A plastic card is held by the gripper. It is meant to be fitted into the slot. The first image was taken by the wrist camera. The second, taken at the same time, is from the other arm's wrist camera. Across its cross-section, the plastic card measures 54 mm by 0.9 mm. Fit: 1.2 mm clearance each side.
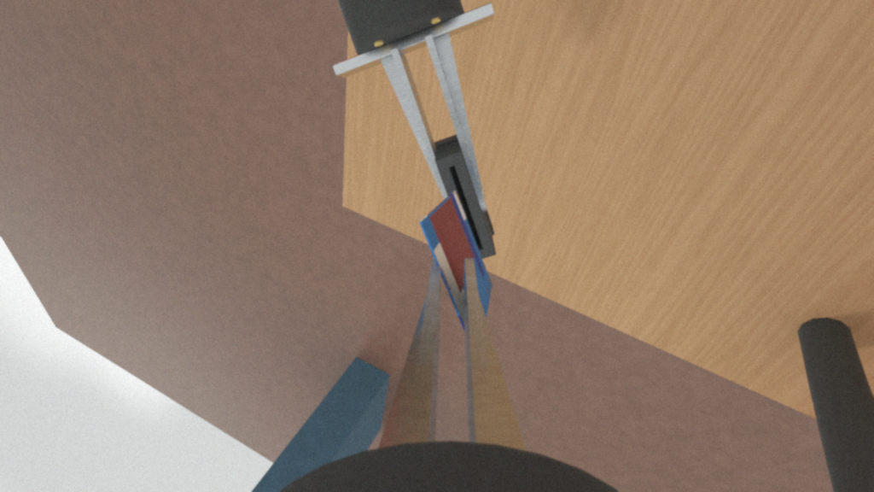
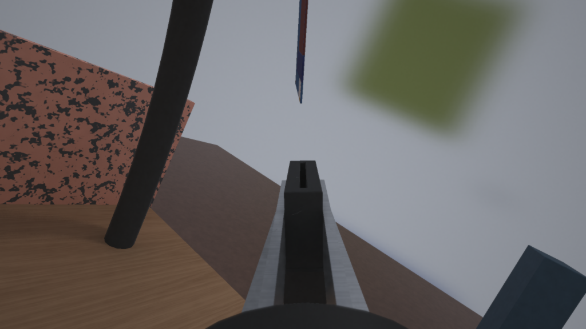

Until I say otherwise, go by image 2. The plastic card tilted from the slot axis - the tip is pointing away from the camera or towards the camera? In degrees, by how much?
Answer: Away, 11°
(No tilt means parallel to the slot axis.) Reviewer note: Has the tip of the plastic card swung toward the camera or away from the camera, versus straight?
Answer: The tip has swung 11° away from the camera.
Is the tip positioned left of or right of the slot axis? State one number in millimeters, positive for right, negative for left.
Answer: -1.8
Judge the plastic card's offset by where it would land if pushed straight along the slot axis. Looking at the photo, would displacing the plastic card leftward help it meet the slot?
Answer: No
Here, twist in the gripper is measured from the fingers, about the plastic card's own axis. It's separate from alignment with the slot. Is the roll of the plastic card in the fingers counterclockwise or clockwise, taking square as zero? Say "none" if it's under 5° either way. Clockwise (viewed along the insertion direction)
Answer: Counterclockwise
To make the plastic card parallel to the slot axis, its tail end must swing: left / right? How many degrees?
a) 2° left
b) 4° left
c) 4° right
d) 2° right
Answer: b
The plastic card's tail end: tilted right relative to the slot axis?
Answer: Yes
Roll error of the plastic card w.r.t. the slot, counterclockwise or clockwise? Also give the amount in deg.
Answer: Counterclockwise, 4°
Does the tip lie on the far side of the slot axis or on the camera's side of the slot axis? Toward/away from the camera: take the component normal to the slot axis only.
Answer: Far side
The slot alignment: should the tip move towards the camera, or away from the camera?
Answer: Towards
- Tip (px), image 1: [473, 238]
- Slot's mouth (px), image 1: [466, 209]
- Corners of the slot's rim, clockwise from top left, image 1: [449, 167], [454, 165], [483, 249], [478, 250]
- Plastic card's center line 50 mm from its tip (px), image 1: [462, 264]
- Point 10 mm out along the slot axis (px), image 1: [467, 215]
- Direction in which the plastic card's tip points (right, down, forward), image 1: [0.16, -0.24, 0.96]
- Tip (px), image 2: [298, 92]
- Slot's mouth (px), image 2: [302, 172]
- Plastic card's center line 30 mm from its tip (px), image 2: [301, 28]
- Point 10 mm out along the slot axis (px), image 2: [302, 154]
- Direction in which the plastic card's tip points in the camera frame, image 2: [-0.05, 0.92, 0.40]
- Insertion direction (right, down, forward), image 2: [0.02, 0.98, 0.21]
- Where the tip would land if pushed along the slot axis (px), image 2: [299, 172]
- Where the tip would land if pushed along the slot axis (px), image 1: [470, 212]
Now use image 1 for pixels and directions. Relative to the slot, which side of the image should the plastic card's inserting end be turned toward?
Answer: Left
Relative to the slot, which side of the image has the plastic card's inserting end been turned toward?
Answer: Right
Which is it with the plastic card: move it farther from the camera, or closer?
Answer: Move it closer to the camera, 1.7 mm.
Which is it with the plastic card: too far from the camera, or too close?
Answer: Too far from the camera, 1.7 mm.
